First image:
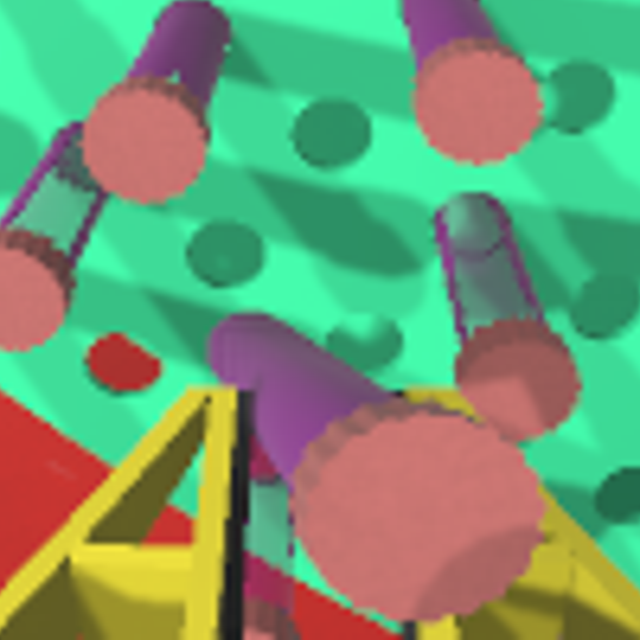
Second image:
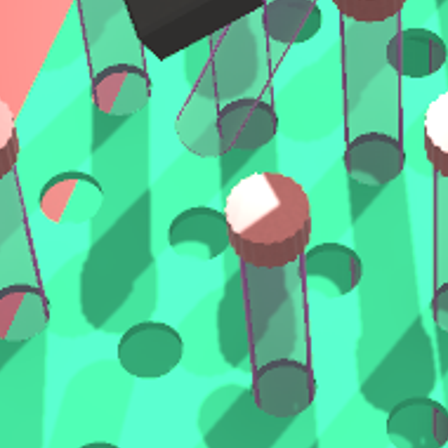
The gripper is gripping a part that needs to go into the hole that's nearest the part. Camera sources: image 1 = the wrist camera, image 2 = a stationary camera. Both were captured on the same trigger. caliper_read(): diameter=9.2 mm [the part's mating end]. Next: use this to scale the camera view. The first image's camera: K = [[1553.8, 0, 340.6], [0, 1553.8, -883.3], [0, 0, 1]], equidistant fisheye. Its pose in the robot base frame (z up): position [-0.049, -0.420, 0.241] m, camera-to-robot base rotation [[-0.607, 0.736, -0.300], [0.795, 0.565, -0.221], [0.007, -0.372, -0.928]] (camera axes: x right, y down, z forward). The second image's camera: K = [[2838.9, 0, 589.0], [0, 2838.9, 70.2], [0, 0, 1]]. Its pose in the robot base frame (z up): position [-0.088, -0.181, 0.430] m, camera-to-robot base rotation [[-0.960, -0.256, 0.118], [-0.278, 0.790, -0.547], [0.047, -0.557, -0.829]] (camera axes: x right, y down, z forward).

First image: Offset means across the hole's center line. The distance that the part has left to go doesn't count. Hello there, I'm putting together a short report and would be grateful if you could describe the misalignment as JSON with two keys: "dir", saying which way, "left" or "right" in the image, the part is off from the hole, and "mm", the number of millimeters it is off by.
{"dir": "right", "mm": 4.4}
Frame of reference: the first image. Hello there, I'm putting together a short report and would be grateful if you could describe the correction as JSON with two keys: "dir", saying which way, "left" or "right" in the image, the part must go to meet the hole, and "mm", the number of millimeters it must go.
{"dir": "left", "mm": 4.4}
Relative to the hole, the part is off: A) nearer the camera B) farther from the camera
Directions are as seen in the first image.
A
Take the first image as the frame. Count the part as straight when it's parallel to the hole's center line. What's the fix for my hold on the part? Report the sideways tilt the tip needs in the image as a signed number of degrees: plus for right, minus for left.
5°
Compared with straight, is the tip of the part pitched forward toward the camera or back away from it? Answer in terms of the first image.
The tip is pitched back away from the camera.
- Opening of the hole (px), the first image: (226, 255)
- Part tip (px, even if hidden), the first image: (251, 349)
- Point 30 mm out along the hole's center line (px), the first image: (208, 343)
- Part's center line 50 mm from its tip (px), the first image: (309, 409)
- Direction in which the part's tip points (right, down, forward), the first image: [-0.14, 0.64, 0.76]
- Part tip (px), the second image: (204, 132)
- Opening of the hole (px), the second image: (199, 233)
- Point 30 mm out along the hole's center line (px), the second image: (186, 130)
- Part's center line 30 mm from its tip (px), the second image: (264, 25)
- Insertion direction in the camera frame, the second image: [-0.05, 0.56, 0.83]
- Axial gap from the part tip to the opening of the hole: 0.0355 m
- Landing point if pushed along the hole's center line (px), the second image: (219, 255)
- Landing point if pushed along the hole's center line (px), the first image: (264, 244)
